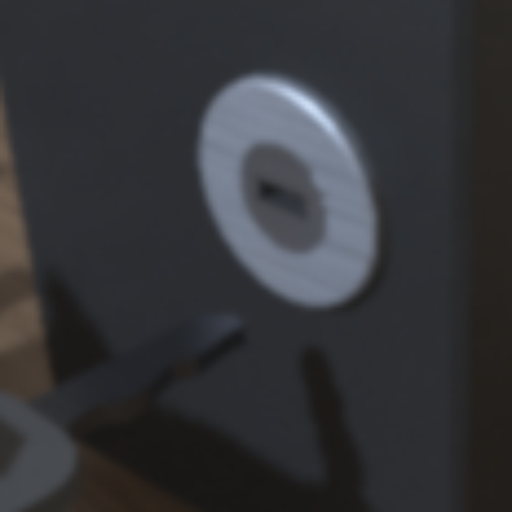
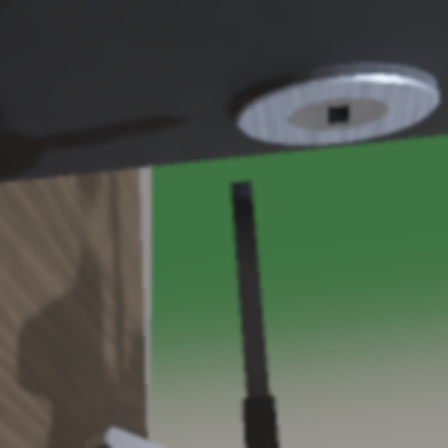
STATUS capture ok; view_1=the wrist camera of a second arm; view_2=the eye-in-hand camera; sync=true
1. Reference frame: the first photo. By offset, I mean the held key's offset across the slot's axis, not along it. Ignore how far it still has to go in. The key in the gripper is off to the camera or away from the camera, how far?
Away from the camera, 8.5 mm.

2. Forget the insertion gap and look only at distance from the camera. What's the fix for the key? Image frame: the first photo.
Move it toward the camera.

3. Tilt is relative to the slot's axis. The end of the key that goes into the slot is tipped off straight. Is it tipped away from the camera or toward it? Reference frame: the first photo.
toward

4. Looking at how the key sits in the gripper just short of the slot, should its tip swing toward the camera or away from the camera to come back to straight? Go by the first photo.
Its tip should swing 3° away from the camera.

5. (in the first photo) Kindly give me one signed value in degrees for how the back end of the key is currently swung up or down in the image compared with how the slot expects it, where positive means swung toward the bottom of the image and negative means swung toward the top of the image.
-2°

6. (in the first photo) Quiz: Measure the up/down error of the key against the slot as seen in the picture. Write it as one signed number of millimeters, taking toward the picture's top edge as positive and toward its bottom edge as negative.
-10.3 mm
